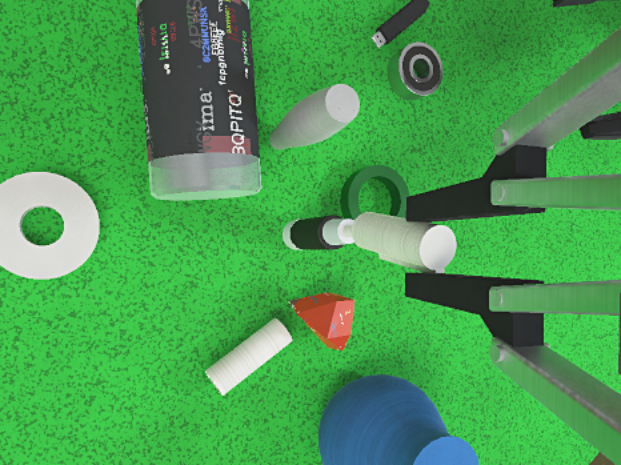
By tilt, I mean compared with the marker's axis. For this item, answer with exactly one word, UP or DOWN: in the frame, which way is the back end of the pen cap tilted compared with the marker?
DOWN
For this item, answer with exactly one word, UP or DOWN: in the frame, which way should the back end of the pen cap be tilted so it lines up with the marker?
UP
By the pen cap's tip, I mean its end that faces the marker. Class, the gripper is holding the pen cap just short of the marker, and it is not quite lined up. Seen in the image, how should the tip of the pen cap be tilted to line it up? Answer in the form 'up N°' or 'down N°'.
down 10°
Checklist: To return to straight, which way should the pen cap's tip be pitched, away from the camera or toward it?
The tip should be pitched 2° away from the camera.
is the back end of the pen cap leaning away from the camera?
yes
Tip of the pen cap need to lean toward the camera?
No
